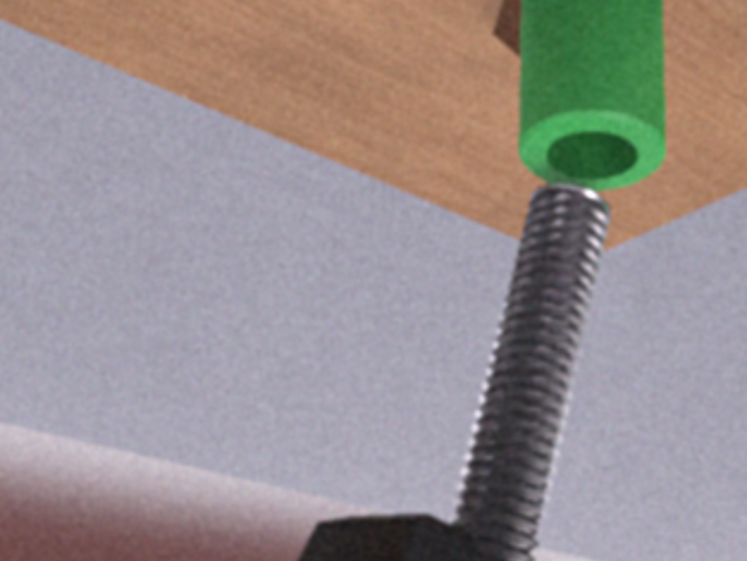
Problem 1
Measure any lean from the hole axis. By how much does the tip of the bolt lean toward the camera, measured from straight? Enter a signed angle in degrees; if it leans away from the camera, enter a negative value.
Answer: -3°
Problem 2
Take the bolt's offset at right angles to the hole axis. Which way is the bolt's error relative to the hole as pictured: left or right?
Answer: Left
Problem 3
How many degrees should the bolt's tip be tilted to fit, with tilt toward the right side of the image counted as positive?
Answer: -11°
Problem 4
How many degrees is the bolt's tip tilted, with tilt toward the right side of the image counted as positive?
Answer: 11°
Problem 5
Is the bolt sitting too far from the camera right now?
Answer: Yes
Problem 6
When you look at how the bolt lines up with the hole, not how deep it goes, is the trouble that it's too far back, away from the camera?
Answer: Yes
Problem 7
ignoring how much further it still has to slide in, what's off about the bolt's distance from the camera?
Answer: it's too far
